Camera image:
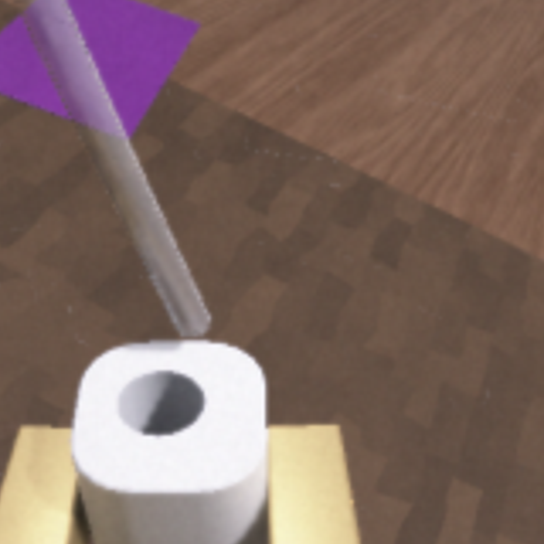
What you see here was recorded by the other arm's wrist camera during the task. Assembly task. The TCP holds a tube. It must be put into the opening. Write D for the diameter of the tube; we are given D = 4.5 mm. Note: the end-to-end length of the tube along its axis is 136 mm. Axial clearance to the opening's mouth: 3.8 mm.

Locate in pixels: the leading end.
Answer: (193, 323)
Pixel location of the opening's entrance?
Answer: (160, 402)
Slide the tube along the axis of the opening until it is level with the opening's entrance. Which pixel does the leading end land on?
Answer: (195, 344)
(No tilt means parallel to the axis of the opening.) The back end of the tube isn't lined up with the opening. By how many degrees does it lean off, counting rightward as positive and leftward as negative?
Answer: -14.5°
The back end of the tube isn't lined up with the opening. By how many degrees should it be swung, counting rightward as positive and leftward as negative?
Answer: +14.5°
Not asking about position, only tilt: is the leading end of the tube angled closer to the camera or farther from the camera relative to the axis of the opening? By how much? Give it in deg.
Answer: farther, 6.7°
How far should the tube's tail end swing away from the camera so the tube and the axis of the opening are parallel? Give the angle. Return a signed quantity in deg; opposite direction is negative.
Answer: +6.7
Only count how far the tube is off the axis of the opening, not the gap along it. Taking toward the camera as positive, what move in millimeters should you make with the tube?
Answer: 10 mm
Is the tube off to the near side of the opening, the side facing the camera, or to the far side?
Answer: far
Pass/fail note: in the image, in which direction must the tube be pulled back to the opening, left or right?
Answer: Left
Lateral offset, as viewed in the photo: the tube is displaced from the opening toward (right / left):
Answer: Right
